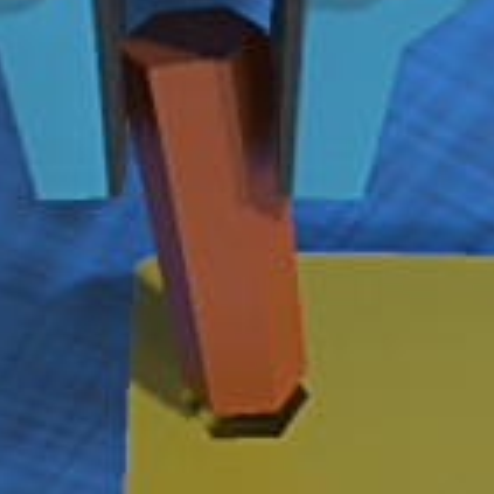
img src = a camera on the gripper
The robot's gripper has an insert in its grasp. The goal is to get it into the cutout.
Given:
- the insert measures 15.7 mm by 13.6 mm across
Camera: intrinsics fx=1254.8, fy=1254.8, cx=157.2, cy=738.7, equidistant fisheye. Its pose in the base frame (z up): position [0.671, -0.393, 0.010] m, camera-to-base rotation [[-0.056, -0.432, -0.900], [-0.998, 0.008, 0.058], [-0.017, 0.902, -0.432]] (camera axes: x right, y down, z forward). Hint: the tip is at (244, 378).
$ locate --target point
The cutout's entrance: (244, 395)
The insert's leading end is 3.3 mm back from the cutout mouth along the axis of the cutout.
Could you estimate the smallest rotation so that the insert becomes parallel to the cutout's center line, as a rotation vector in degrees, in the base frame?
[0, -6, -6]
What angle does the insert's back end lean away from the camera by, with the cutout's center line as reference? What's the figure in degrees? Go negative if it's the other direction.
+5.8
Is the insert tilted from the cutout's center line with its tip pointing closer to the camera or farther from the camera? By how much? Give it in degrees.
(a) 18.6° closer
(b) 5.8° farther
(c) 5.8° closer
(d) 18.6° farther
c
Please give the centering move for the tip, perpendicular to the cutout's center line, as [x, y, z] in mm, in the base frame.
[0.0, 0.0, -0.1]
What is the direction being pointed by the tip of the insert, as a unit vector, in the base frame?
[-0.99, -0.11, 0.10]
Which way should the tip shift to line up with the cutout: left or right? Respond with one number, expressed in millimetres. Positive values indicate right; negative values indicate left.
0.0
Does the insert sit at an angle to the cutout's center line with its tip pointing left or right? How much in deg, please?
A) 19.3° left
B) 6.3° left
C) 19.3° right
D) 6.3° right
D
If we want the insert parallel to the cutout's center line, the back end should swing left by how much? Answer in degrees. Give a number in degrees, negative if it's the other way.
-6.3
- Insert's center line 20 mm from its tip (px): (225, 251)
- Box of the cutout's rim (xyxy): [183, 354, 306, 439]
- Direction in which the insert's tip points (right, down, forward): [0.16, 0.52, 0.84]
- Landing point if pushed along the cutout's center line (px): (244, 395)
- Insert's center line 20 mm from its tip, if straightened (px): (244, 261)
